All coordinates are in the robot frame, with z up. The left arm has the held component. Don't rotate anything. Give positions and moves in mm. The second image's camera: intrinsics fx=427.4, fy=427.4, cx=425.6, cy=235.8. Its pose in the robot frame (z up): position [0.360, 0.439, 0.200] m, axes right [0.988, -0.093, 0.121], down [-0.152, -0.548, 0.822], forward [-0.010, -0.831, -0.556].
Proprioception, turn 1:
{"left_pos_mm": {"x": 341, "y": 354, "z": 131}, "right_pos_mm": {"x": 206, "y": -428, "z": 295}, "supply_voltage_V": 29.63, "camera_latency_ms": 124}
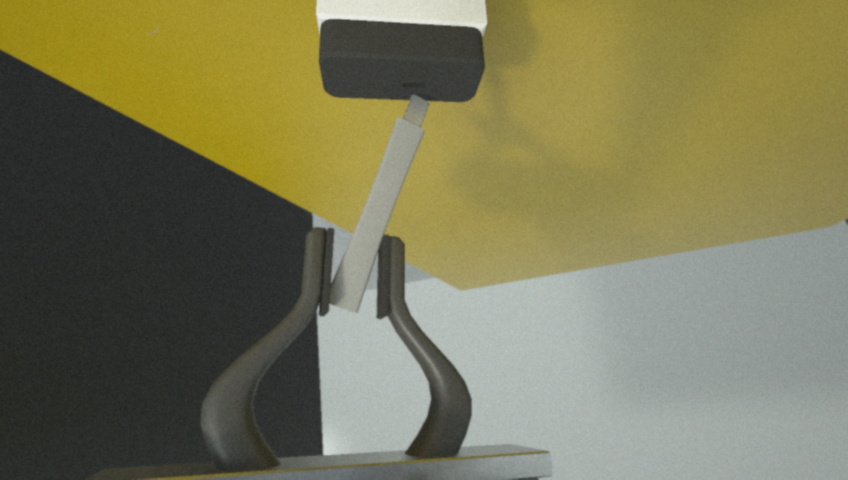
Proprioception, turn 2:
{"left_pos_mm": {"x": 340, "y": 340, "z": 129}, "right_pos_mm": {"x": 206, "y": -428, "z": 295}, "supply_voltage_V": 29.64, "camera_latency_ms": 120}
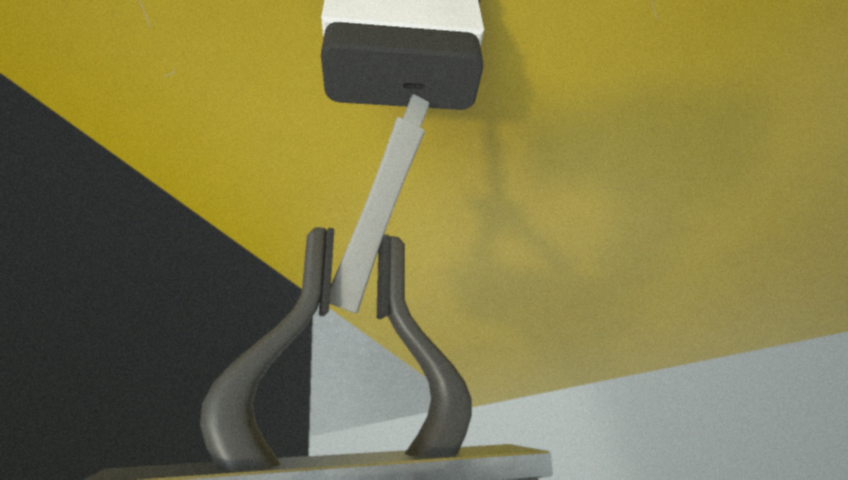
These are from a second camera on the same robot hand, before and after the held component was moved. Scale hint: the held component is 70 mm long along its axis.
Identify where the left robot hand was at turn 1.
{"x": 341, "y": 354, "z": 131}
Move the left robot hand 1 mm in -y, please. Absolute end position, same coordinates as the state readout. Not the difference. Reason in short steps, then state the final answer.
Now at {"x": 340, "y": 340, "z": 129}
Move by {"x": 0, "y": -1, "z": 0}
x: 340 + 0 = 340
y: 340 - 1 = 339
z: 129 + 0 = 129
Answer: {"x": 340, "y": 339, "z": 129}
